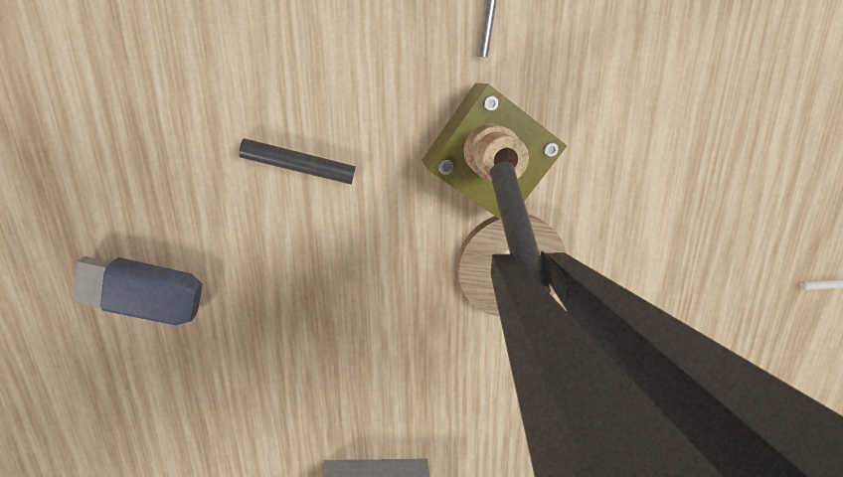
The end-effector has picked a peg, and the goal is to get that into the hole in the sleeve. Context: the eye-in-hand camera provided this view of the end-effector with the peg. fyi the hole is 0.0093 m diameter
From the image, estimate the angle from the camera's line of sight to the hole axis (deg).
19 degrees

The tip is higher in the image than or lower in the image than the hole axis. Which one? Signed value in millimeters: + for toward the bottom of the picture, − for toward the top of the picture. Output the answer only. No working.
3

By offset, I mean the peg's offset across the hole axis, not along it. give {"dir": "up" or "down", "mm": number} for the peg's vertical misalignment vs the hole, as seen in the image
{"dir": "down", "mm": 3}

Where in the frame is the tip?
(501, 170)

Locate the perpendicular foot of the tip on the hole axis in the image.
(509, 162)

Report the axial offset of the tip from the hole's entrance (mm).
5 mm

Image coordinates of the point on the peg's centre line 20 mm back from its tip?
(513, 213)

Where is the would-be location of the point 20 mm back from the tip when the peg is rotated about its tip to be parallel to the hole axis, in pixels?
(519, 182)

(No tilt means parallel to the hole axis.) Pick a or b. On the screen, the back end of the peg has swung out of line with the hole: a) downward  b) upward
a

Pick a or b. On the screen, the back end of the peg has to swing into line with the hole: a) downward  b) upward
b

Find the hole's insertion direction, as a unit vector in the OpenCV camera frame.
[-0.09, -0.33, 0.94]

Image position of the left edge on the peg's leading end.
(489, 170)

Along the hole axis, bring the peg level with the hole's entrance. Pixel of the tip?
(498, 168)

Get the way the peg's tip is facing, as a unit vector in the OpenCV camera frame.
[-0.08, -0.80, 0.60]

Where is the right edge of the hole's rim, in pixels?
(518, 160)

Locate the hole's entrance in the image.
(505, 160)
